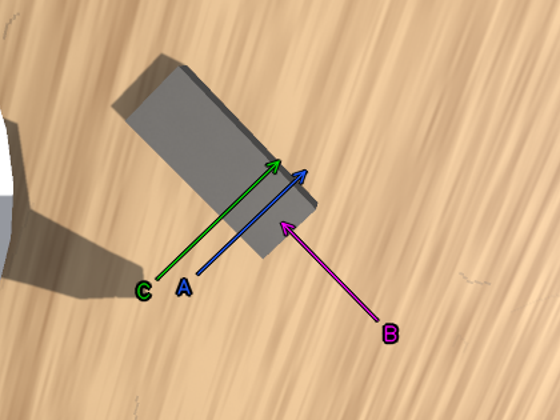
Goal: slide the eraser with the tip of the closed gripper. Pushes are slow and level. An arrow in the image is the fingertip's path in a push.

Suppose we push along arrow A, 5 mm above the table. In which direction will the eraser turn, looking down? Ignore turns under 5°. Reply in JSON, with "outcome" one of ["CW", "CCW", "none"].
{"outcome": "CCW"}
